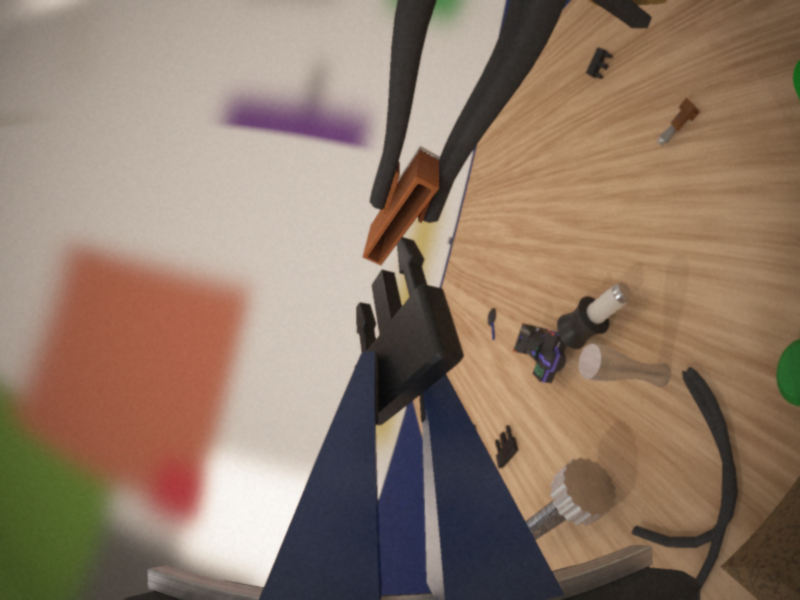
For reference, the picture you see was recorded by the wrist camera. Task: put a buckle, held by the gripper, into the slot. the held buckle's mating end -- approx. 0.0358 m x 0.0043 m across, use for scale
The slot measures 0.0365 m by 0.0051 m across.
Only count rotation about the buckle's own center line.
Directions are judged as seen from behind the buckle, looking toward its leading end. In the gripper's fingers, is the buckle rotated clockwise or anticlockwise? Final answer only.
Clockwise
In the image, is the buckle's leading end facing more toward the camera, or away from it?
Away
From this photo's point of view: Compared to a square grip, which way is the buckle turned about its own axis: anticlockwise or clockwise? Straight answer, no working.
Clockwise
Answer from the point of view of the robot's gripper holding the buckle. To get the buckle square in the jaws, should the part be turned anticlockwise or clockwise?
Anticlockwise
